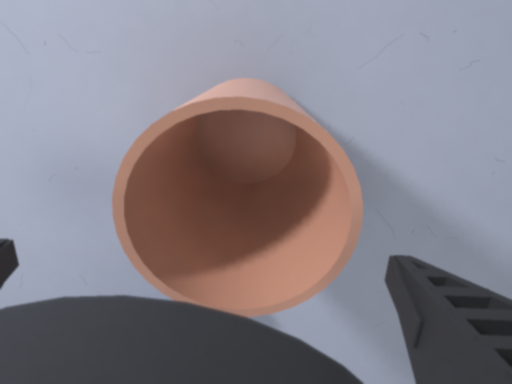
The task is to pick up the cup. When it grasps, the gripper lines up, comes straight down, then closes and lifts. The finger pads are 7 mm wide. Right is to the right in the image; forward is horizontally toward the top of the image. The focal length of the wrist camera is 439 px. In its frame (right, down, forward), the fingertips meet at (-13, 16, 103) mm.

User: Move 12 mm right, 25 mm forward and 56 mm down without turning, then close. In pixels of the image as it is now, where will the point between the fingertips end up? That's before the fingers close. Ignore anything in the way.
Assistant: (256, 95)

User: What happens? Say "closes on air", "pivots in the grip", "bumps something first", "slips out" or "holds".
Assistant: slips out

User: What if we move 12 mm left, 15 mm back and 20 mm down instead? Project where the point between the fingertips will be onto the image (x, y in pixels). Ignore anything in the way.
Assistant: (170, 261)
